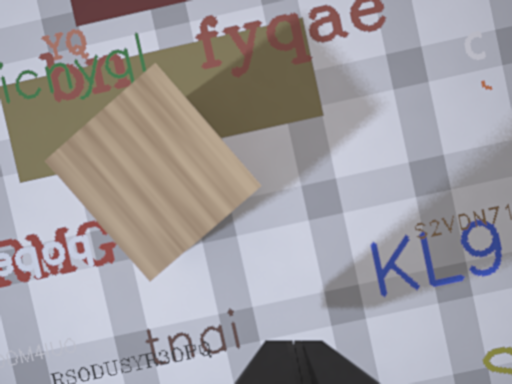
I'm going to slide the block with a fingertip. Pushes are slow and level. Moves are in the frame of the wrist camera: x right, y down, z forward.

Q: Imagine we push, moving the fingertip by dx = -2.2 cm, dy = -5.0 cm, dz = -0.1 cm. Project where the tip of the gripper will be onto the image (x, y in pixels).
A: [223, 191]

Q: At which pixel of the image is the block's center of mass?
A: [170, 175]

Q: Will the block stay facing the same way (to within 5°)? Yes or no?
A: No
